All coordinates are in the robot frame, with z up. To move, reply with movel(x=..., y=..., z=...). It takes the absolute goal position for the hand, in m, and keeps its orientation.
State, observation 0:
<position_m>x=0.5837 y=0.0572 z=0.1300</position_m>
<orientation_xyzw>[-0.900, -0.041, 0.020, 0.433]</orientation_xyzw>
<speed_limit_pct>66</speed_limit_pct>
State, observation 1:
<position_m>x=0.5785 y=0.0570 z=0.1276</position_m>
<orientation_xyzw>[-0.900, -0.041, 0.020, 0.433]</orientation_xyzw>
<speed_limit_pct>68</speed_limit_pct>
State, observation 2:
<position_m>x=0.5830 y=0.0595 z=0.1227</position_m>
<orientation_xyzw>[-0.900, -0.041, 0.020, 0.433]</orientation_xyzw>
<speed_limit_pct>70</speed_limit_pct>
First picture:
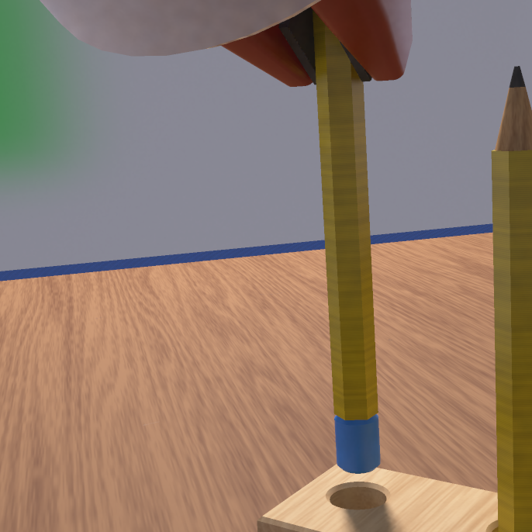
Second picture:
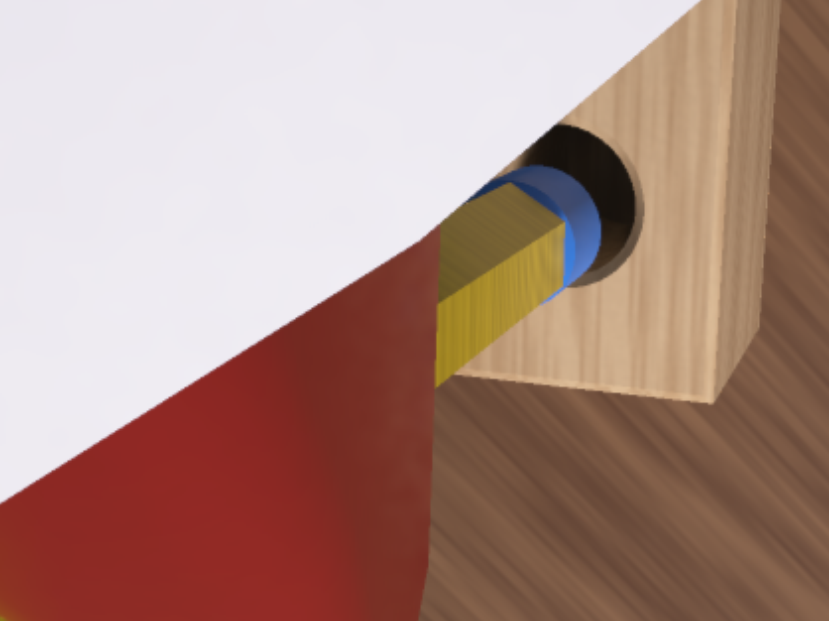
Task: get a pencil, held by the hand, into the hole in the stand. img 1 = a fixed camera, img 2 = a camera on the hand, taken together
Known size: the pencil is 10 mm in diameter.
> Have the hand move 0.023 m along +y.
movel(x=0.5830, y=0.0825, z=0.1227)
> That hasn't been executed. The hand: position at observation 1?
x=0.5785 y=0.0570 z=0.1276
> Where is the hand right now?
x=0.5830 y=0.0595 z=0.1227
